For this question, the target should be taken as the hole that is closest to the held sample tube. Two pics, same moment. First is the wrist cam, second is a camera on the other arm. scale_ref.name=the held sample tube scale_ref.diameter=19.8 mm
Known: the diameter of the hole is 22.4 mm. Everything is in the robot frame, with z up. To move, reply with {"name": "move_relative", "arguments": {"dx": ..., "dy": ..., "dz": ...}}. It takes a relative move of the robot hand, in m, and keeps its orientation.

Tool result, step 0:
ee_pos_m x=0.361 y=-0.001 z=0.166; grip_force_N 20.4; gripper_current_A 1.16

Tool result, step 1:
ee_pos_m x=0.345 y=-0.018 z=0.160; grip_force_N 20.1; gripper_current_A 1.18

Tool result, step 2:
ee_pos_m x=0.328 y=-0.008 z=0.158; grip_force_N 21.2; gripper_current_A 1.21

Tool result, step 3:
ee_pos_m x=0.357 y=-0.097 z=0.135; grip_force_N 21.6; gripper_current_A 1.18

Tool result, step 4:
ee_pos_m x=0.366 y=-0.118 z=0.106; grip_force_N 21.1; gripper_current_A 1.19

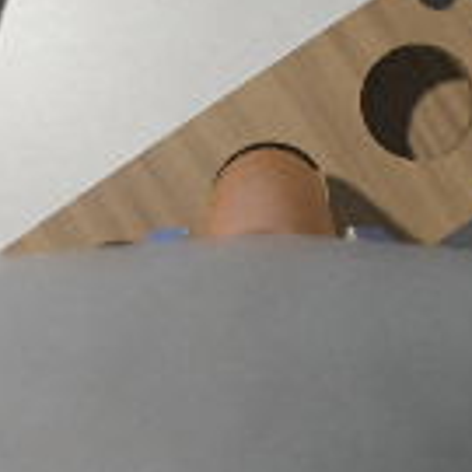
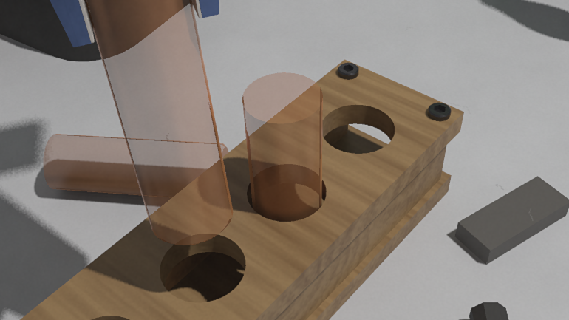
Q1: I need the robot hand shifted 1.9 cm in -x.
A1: {"name": "move_relative", "arguments": {"dx": -0.019, "dy": 0.000, "dz": 0.000}}
